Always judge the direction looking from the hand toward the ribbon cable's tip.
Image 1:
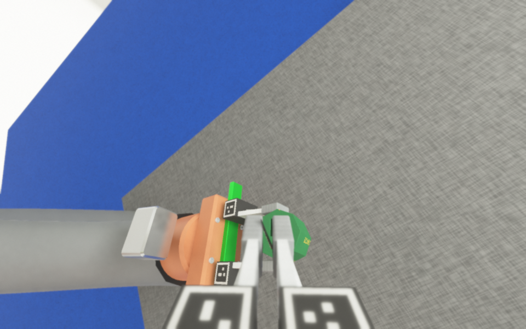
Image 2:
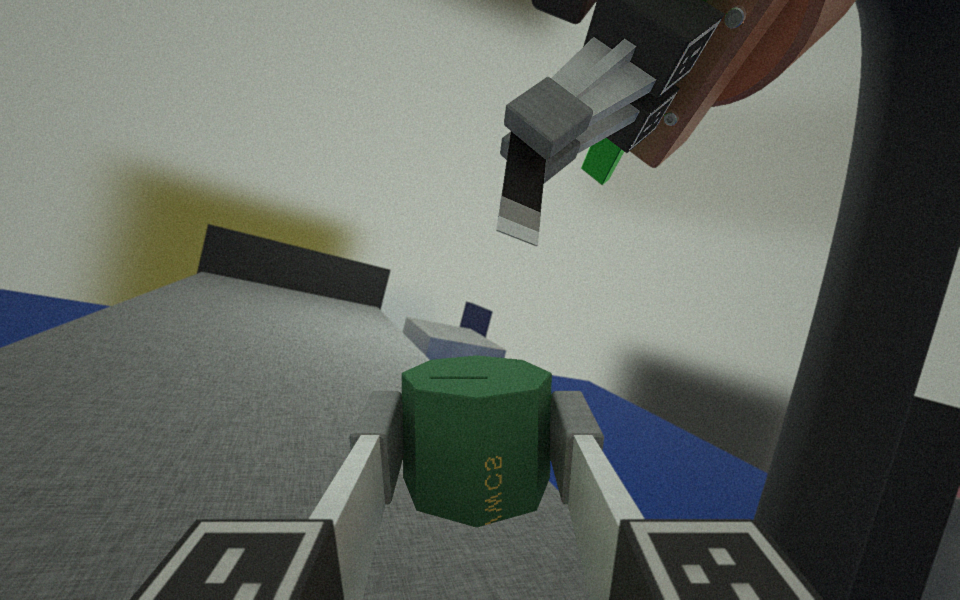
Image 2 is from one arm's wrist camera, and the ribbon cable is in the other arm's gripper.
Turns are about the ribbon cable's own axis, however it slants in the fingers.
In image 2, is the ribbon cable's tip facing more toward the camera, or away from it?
Toward
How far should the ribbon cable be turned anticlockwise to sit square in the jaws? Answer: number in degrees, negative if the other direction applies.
-24
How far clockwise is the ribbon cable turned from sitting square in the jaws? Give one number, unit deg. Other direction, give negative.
-24
